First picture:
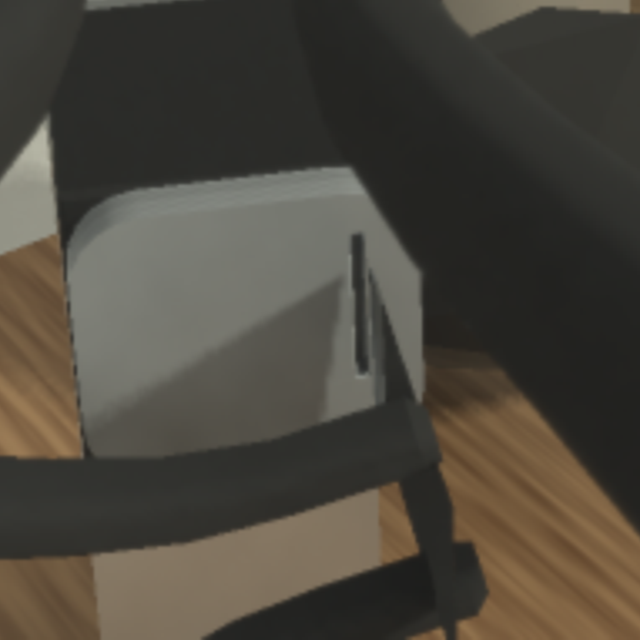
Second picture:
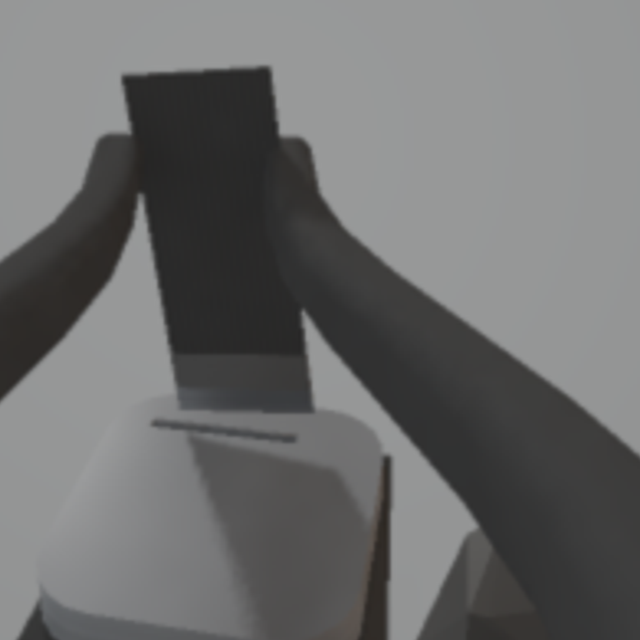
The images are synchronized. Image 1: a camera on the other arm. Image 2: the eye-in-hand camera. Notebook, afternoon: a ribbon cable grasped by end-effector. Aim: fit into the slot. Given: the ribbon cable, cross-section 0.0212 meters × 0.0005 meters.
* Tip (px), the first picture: [373, 340]
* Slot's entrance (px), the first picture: [359, 306]
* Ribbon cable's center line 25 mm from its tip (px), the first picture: [407, 444]
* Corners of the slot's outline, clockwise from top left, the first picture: [350, 235], [362, 234], [368, 375], [356, 376]
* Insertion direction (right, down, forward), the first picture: [-0.14, -0.38, 0.91]
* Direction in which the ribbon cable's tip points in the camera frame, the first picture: [-0.13, -0.29, 0.95]
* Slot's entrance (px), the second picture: [223, 430]
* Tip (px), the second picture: [246, 411]
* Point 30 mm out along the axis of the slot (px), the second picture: [215, 253]
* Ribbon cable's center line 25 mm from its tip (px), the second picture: [223, 263]
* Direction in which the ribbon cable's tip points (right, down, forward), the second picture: [0.13, 0.93, 0.33]
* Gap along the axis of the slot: 3.1 mm
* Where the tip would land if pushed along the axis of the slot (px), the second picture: [246, 428]
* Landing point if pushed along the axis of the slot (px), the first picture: [369, 326]
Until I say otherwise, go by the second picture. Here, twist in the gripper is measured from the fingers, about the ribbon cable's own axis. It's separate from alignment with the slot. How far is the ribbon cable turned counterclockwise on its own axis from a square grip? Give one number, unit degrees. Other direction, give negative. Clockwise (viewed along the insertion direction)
-15
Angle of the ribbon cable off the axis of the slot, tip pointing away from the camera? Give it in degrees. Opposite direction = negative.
-1
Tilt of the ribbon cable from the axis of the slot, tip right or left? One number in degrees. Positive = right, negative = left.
6
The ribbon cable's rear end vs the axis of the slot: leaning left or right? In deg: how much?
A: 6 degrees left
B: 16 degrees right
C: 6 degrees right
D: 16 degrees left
A
